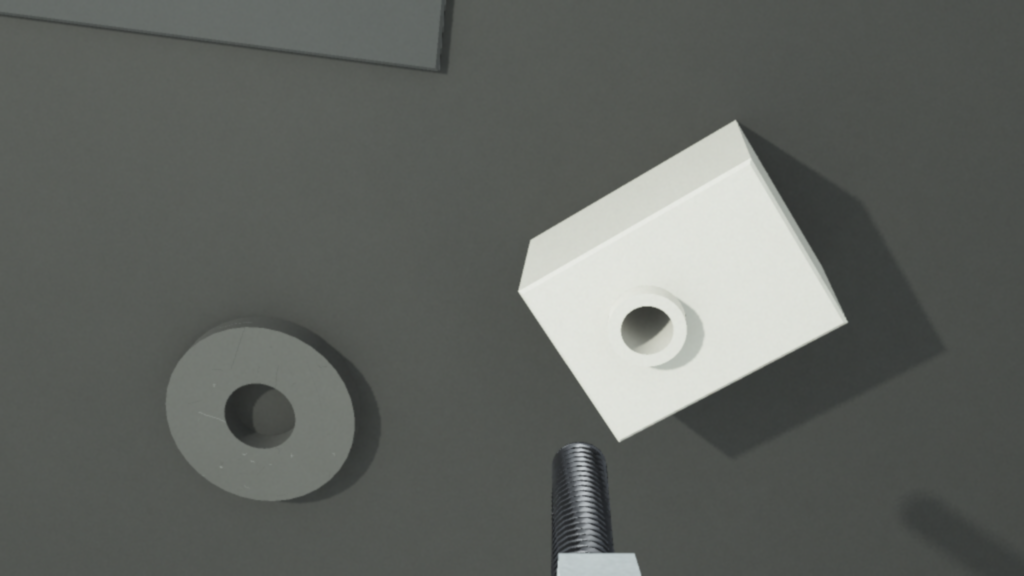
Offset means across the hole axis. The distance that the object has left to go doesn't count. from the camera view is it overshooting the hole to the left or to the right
to the left
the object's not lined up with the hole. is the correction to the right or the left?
to the right
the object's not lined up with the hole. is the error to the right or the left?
to the left
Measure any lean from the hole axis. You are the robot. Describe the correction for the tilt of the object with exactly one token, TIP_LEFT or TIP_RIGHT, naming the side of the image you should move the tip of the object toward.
TIP_RIGHT
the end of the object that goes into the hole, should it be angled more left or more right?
right
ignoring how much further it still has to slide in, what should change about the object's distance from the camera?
make it closer
